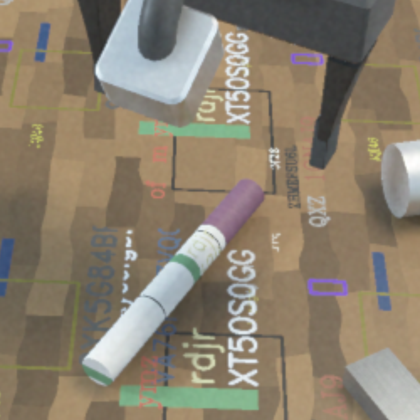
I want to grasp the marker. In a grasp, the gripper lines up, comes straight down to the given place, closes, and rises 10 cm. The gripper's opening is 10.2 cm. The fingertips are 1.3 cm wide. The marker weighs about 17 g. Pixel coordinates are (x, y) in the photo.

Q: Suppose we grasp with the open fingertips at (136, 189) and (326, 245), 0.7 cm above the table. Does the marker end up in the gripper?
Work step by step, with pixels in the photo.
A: Way in: clear.
The fingers overlap it by 0.9 cm from their tips.
Width at the pads: 1.8 cm
Once gripped, the pads press on it head-on.
Weight: about 17 g
Center of mass: (180, 274), 4.8 cm horizontally from the middle of where it's gripped
The pads can hold that.
Answer: Yes
